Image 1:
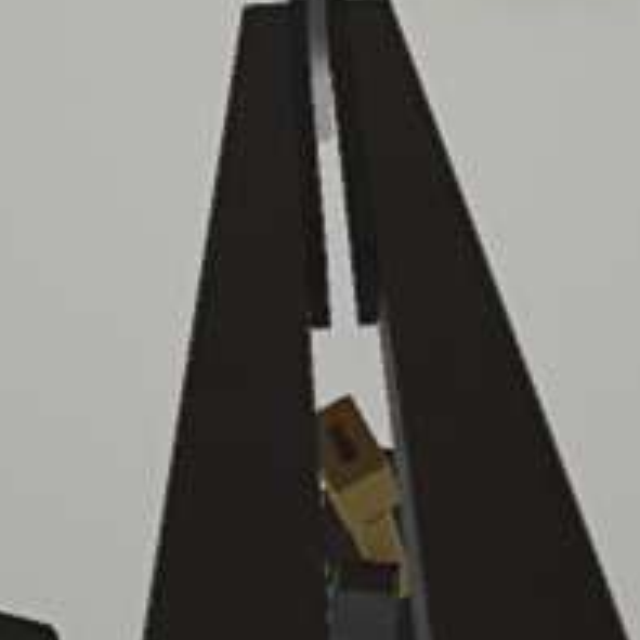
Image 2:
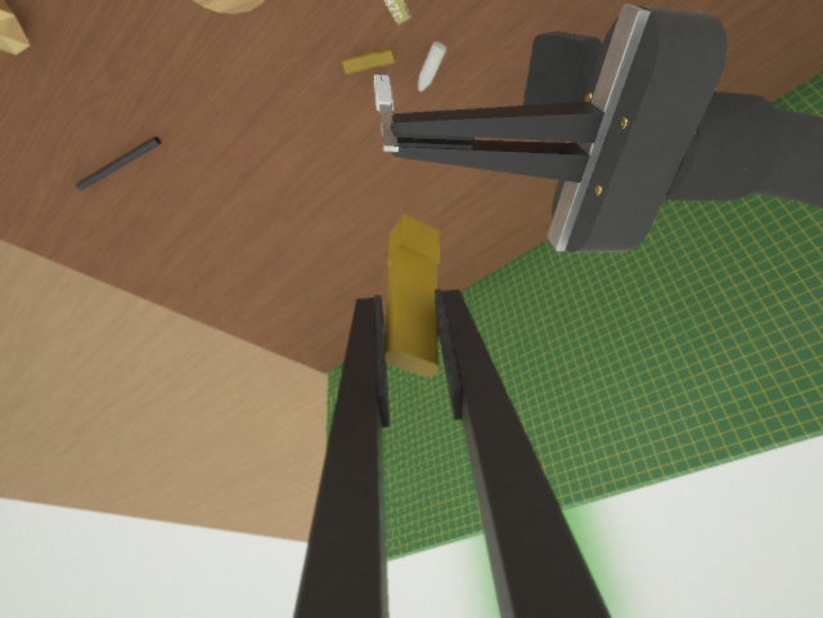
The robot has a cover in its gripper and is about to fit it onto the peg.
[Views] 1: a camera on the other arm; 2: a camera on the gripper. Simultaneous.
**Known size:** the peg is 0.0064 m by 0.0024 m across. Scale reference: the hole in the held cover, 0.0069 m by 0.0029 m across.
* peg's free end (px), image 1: (322, 122)
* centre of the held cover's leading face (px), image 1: (342, 442)
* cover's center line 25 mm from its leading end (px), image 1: (363, 501)
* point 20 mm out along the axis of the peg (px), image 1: (327, 223)
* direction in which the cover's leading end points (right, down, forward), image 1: [-0.16, -0.65, -0.74]
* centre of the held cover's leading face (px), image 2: (414, 232)
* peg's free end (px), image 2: (391, 148)
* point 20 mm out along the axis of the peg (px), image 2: (393, 167)
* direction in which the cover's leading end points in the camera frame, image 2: [0.02, -0.72, 0.69]
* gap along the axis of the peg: 70.4 mm
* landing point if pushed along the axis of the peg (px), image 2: (399, 149)
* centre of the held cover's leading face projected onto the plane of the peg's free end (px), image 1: (325, 145)
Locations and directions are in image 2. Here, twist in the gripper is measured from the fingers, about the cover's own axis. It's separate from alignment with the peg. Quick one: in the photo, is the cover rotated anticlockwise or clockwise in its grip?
It's rotated clockwise in its grip.
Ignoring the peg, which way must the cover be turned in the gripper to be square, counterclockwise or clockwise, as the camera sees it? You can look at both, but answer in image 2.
It must be turned counterclockwise in the gripper.
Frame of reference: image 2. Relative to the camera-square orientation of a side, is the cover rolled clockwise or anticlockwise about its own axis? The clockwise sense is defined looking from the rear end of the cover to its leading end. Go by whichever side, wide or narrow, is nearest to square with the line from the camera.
clockwise
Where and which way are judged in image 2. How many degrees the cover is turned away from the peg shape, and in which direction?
22.2° clockwise
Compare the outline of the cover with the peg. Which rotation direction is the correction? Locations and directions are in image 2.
Counterclockwise
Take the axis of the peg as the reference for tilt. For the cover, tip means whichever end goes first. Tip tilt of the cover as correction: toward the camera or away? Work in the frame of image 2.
As correction, the tip should be tilted 5.8° away from the camera.
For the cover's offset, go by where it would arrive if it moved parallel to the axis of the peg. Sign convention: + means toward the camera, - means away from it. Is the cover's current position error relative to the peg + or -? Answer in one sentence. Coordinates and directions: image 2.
The error is -.
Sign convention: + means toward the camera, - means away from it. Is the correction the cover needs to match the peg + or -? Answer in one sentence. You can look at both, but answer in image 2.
The correction is +.
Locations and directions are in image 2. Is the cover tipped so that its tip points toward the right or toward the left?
Its tip points toward the right.
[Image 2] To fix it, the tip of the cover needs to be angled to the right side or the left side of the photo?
It needs to be angled to the left side.
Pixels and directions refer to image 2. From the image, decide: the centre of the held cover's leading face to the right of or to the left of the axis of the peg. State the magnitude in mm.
3.8 mm right
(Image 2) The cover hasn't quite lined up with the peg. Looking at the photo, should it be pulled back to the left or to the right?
It should be pulled back to the left.
